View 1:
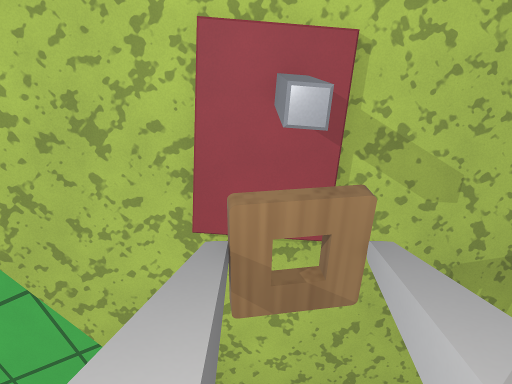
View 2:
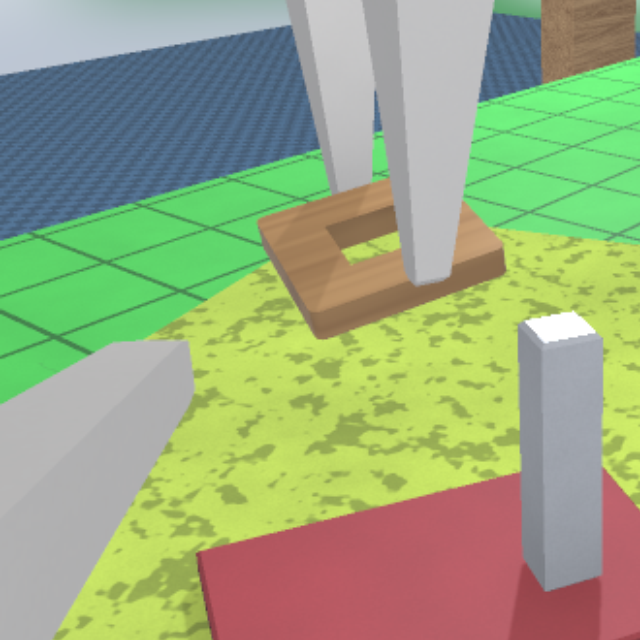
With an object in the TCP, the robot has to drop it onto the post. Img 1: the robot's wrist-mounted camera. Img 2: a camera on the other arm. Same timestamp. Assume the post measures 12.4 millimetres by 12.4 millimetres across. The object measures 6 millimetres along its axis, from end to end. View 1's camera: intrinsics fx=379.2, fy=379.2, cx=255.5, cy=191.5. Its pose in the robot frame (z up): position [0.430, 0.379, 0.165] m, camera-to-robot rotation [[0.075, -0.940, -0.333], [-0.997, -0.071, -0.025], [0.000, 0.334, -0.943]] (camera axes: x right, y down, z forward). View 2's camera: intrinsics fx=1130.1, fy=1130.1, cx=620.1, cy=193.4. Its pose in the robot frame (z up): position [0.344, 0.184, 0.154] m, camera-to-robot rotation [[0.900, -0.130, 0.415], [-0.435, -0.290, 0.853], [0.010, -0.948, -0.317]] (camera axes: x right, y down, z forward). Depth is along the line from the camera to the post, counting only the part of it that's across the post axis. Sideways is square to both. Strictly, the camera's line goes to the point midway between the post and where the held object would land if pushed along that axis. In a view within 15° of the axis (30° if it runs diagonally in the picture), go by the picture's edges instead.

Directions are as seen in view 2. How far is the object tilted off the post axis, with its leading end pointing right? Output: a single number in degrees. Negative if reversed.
5
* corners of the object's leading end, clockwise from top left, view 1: [226, 193], [367, 183], [349, 289], [229, 303]
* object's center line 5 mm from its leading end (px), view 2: [377, 235]
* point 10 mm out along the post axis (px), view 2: [559, 277]
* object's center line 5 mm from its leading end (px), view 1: [299, 259]

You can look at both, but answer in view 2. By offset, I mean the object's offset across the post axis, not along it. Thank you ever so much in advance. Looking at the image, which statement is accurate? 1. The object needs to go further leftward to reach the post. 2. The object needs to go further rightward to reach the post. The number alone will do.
2

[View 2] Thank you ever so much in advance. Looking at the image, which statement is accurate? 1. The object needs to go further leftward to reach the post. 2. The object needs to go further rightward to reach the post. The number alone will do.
2

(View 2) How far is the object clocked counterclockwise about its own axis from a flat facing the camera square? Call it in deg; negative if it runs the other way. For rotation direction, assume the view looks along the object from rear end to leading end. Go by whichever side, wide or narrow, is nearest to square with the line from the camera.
14
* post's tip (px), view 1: [308, 106]
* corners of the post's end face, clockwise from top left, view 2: [524, 320], [573, 311], [595, 332], [544, 342]

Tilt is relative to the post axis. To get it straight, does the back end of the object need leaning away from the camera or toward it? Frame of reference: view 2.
Away from the camera

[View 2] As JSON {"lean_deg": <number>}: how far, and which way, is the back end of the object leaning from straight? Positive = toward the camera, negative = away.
{"lean_deg": 12}
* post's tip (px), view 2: [559, 326]

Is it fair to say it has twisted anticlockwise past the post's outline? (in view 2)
Yes

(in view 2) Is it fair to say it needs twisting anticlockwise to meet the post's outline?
No
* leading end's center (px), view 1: [294, 246]
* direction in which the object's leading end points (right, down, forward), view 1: [-0.16, -0.48, 0.86]
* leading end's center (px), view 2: [382, 259]
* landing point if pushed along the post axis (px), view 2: [387, 354]

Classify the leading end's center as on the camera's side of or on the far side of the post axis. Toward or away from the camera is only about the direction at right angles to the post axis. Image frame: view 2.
camera's side

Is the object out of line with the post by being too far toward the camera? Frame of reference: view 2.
Yes
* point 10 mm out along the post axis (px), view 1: [314, 111]
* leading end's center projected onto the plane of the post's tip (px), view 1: [288, 217]

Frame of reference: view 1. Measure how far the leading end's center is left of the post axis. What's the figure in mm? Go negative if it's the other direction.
16.5

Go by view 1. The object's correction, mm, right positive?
16.5 mm

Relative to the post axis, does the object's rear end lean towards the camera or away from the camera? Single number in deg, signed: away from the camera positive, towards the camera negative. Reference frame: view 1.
12

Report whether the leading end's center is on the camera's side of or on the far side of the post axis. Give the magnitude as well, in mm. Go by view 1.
far side, 28.1 mm

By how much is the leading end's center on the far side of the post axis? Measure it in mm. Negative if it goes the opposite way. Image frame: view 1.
28.1
